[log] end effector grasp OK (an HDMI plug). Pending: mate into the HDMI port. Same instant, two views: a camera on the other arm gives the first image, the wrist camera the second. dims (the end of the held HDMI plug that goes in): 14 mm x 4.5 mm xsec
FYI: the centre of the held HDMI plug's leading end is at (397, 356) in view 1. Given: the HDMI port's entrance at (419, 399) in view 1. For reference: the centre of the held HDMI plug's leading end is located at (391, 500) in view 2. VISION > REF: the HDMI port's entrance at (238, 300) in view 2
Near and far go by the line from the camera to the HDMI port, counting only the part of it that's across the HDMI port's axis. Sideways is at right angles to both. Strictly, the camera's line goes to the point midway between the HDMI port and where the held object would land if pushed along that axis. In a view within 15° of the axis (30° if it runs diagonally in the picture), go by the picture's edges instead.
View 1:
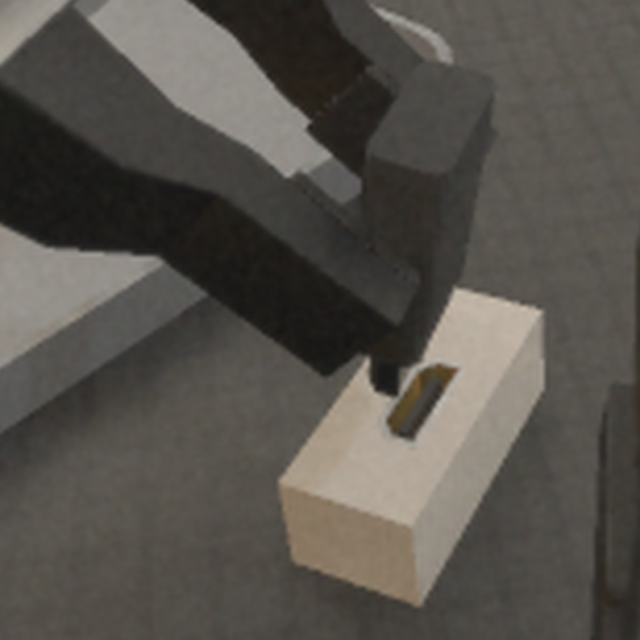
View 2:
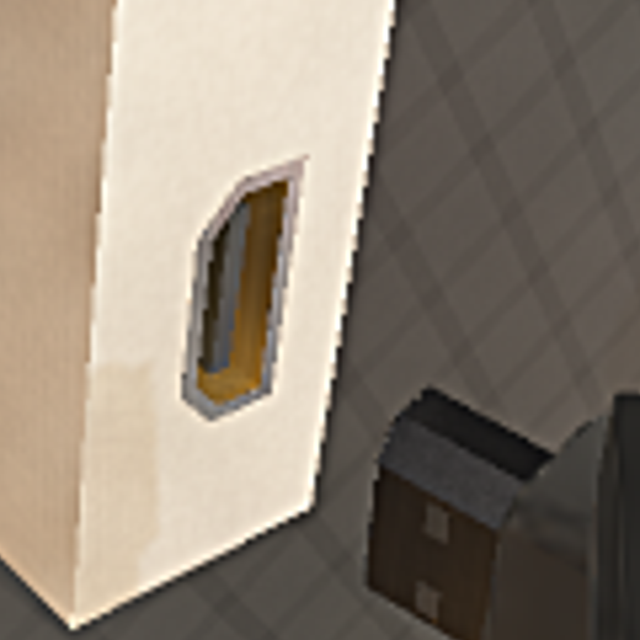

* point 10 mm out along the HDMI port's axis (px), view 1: (414, 345)
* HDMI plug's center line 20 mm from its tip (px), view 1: (415, 241)
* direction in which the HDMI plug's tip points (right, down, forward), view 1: [-0.13, 0.75, 0.64]
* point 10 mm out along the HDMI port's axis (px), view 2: (360, 396)
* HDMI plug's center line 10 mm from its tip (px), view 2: (546, 589)
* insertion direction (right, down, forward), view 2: [-0.66, -0.56, 0.50]
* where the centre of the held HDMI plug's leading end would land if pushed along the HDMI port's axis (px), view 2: (236, 372)
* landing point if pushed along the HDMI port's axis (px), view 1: (405, 427)
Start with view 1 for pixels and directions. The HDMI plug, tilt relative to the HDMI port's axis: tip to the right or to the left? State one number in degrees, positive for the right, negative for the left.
-10
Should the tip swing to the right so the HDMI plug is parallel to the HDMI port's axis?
yes
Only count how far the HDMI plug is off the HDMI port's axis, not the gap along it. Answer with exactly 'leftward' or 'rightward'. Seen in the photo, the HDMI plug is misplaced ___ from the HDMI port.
leftward
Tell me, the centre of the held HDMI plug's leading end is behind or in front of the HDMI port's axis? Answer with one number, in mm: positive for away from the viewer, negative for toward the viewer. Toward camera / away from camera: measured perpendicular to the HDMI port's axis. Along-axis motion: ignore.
-5.0
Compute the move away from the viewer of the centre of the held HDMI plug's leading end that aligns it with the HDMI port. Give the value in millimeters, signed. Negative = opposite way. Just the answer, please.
+5.0
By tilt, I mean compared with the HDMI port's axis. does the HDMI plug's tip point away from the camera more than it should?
yes
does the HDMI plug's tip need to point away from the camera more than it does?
no
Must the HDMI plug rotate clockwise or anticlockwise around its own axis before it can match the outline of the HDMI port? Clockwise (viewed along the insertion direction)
clockwise
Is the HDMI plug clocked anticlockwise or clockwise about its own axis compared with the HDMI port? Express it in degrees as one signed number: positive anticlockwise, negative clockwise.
+7
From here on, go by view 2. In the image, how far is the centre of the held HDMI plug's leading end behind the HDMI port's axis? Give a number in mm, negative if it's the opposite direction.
+4.4
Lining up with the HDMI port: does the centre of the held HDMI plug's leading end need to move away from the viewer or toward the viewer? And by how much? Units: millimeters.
toward, 4.4 mm
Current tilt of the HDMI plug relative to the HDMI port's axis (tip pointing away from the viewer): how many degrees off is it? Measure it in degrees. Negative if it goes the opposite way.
-7
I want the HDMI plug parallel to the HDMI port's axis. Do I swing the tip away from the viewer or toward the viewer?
away
